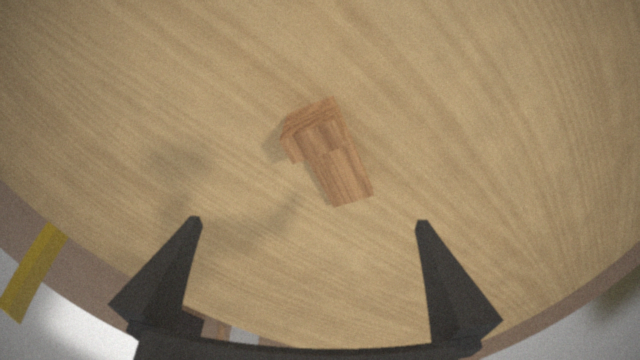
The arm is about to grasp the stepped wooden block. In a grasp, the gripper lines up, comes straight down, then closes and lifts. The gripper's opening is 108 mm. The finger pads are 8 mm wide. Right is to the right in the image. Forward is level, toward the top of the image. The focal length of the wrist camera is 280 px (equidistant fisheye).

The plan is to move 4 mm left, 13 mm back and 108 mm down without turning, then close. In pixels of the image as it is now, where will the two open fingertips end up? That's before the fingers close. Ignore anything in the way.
(245, 137) and (376, 137)

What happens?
It's held firmly, and lifts cleanly.
